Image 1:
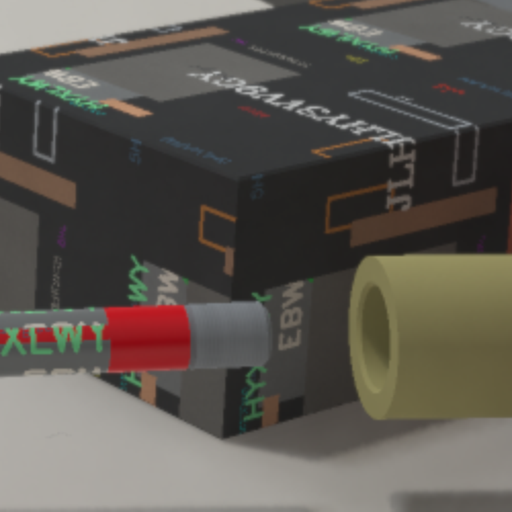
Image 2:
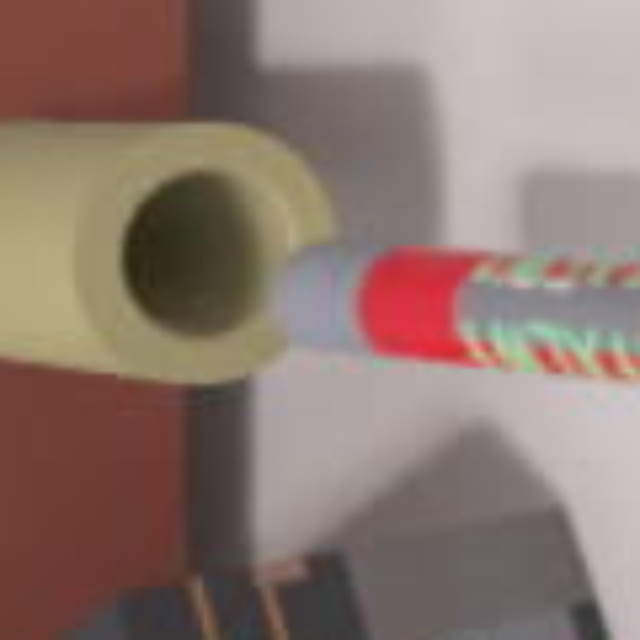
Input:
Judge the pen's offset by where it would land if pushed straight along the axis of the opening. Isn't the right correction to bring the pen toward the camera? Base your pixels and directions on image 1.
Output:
Yes

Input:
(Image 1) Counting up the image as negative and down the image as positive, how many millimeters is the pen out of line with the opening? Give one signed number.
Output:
-0.8 mm

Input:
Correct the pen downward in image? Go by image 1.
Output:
Yes

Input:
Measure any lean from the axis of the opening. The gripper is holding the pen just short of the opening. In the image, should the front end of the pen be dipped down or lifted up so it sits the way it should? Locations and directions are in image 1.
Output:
down

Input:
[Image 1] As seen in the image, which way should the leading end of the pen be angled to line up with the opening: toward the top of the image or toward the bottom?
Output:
bottom

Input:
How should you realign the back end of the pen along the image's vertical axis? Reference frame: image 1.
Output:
Tilt it up
